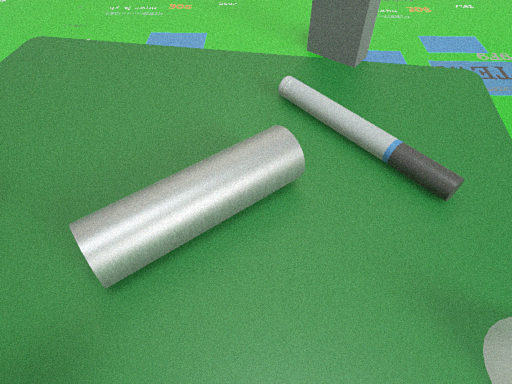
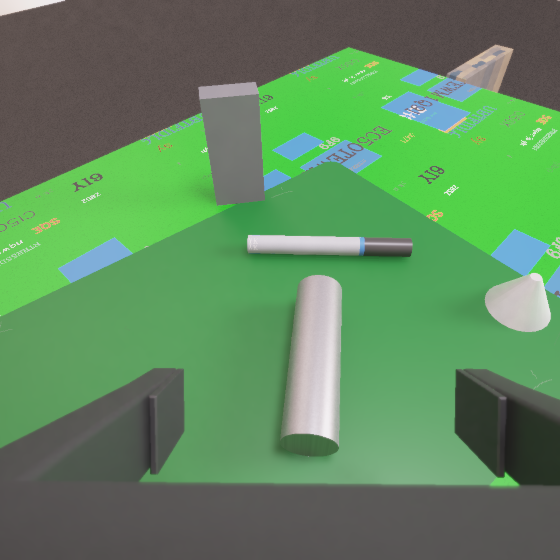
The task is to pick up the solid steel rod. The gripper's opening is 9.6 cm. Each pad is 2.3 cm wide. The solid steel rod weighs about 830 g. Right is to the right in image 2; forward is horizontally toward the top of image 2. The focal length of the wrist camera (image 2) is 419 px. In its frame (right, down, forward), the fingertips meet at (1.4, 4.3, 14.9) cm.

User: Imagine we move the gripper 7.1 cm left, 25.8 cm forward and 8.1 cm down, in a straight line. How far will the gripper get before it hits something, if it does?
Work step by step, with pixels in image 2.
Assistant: Path of the gripper's tip: (318, 400) to (219, 178)
Height above the table: 11.9 cm to 3.9 cm
Nothing is in the way.
Answer: All the way

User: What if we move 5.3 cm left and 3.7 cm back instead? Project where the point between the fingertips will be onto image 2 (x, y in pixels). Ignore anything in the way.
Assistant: (147, 517)

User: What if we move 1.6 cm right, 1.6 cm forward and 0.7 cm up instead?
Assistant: (361, 350)
